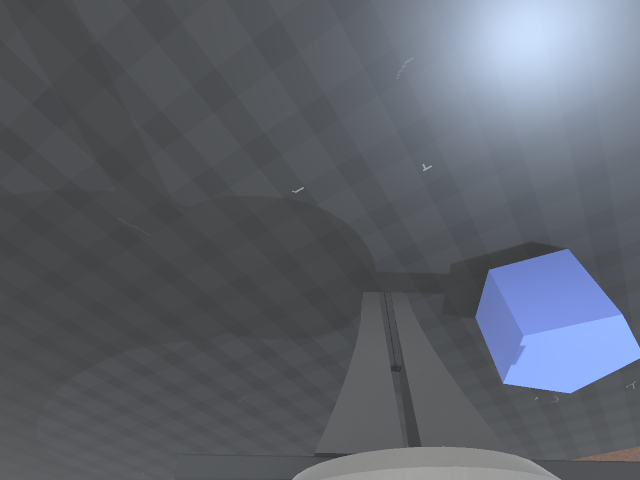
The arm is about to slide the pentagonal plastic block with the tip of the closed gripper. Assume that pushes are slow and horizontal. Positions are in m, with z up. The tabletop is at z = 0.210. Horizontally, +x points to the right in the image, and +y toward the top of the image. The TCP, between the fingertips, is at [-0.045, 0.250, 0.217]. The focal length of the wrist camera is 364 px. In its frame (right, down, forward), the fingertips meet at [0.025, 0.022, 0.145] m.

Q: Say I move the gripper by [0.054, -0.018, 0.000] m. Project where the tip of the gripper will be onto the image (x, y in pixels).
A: [505, 324]

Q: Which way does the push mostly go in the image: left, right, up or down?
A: right

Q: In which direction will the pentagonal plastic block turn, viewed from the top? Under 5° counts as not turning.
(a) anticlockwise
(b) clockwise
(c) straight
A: a
